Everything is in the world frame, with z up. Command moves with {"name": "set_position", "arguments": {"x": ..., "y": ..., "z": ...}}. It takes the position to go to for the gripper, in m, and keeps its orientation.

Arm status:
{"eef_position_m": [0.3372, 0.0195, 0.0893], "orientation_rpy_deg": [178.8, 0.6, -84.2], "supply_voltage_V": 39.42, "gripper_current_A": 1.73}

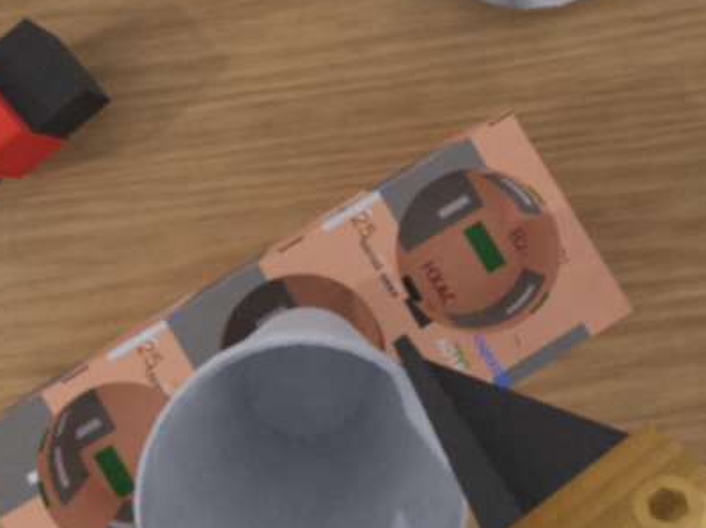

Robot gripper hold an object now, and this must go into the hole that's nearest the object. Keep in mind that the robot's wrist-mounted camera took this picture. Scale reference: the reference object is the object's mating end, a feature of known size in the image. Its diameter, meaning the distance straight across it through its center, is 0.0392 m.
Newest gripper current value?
1.73 A

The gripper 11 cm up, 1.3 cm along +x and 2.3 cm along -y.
{"name": "set_position", "arguments": {"x": 0.3502, "y": -0.0035, "z": 0.1993}}
